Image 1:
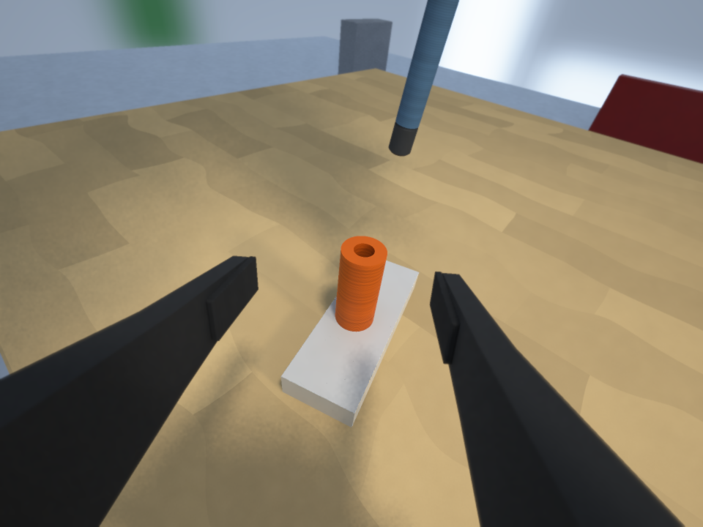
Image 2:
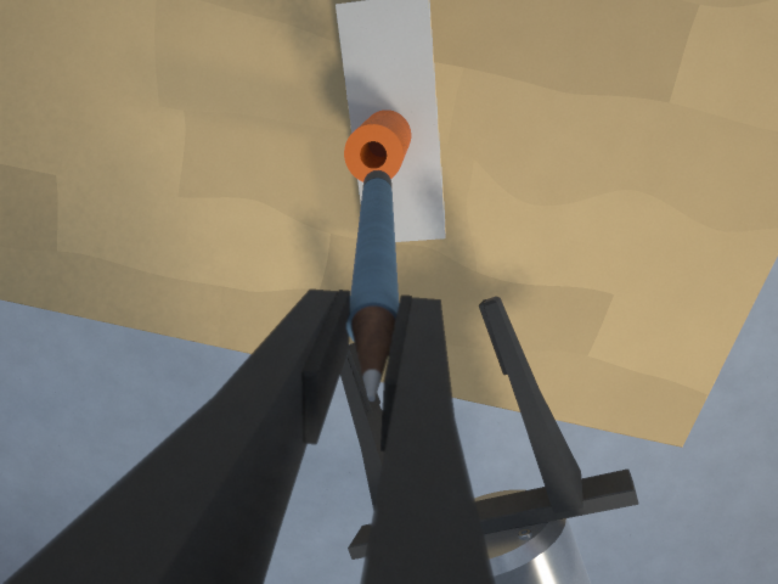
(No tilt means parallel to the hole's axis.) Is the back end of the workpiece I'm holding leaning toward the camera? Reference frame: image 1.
Yes.
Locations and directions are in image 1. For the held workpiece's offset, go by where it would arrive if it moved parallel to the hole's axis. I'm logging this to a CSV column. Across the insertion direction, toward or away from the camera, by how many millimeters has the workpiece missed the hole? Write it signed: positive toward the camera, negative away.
2.3
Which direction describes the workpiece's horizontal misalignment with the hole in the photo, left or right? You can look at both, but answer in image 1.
Right
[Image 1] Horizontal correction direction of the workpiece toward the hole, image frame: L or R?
L
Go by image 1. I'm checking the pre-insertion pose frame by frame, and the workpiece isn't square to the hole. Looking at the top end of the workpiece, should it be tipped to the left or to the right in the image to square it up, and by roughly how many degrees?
To the left, about 5°
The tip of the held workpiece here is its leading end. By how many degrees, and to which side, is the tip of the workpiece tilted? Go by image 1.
5° to the left
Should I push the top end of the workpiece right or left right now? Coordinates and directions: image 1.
Left
